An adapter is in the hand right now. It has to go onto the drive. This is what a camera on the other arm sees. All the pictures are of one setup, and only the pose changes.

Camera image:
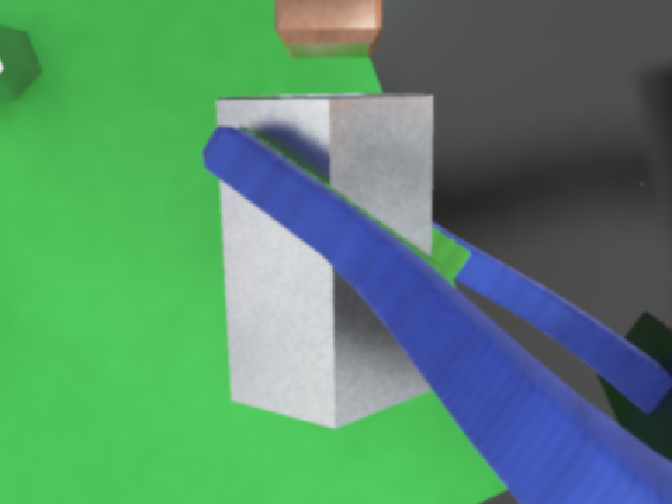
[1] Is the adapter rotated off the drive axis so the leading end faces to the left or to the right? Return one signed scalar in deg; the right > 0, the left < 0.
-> -0.7
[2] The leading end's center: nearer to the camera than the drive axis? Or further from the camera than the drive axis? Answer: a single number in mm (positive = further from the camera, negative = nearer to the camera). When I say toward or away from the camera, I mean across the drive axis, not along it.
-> 2.2
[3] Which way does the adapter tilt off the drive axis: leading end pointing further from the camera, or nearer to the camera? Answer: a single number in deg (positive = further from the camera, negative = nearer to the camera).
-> -7.1
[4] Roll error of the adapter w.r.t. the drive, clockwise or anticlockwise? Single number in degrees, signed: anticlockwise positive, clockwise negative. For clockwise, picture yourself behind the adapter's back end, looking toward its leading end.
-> -4.8

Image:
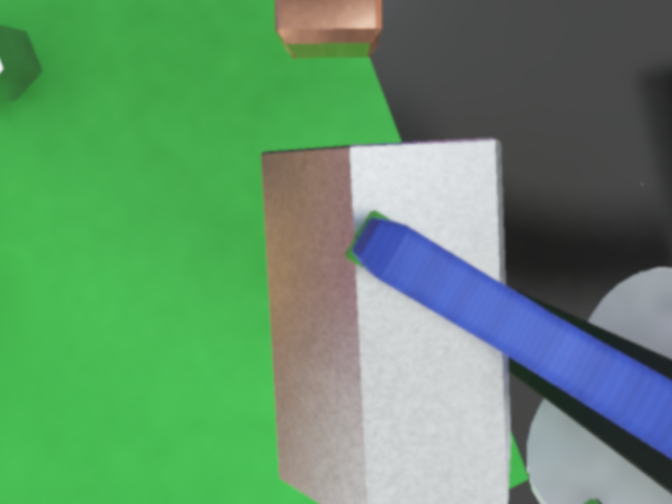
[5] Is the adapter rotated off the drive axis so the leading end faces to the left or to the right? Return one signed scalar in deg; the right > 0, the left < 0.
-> -2.5
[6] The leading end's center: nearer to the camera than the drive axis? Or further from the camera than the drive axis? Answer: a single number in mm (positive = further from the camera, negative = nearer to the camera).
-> -4.7
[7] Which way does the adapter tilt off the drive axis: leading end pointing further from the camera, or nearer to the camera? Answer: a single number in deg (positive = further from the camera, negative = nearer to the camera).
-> -0.3
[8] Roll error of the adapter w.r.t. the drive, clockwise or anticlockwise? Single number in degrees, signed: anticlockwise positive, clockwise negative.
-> 16.8

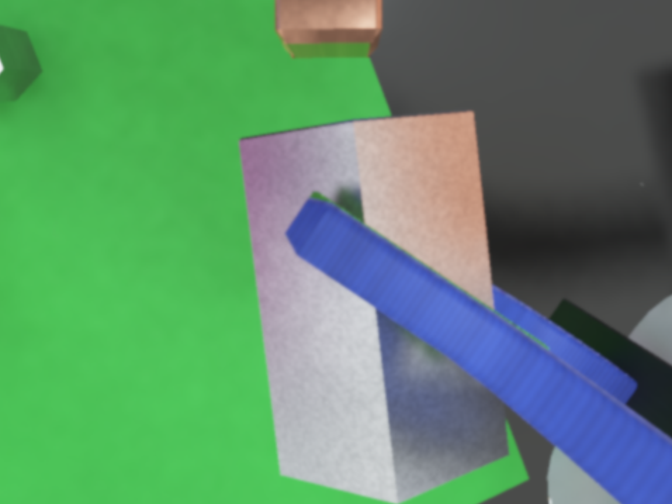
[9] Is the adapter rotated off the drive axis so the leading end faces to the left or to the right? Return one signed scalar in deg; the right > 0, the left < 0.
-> -6.4
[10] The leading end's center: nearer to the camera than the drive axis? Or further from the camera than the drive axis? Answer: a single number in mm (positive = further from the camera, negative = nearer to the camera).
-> -3.3
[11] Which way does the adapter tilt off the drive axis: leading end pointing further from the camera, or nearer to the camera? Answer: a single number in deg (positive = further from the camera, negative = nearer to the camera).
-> 0.0
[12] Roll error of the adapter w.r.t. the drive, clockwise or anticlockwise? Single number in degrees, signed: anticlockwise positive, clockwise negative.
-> 1.5
